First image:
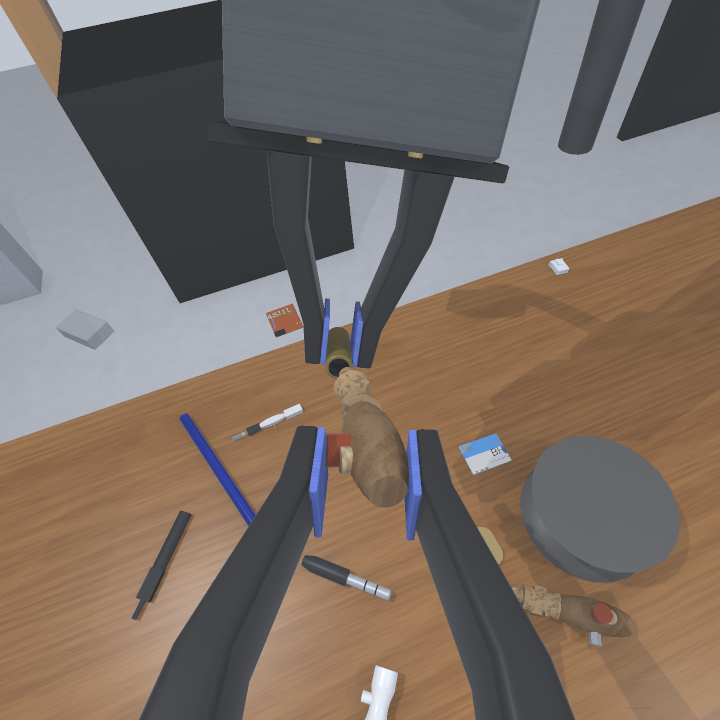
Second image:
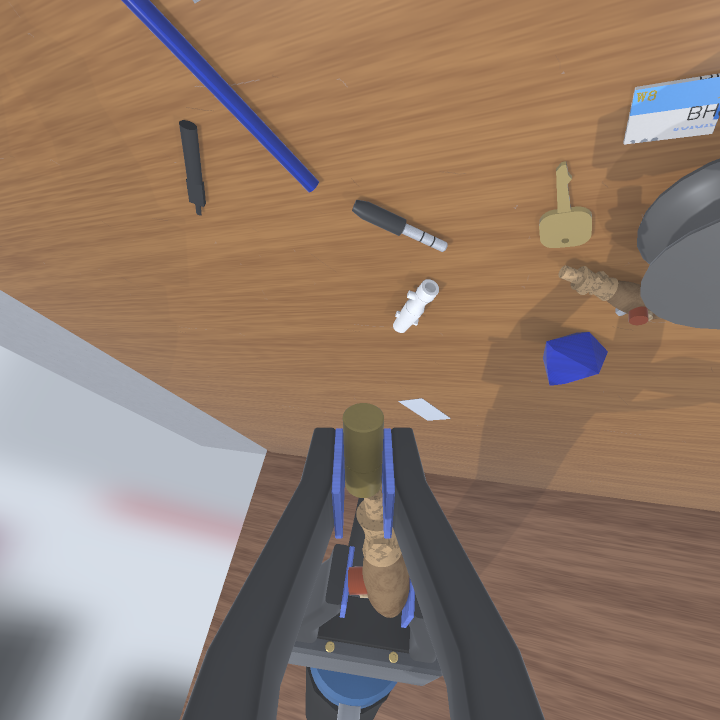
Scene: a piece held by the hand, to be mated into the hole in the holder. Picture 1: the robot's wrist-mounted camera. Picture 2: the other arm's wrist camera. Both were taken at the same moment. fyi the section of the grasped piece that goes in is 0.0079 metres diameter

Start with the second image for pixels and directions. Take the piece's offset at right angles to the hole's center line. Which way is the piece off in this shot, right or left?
It's off to the right.

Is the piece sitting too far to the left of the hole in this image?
No

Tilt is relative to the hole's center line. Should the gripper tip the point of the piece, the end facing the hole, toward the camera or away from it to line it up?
Toward the camera

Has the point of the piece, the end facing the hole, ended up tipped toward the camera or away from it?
Away from it

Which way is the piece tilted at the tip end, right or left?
Left
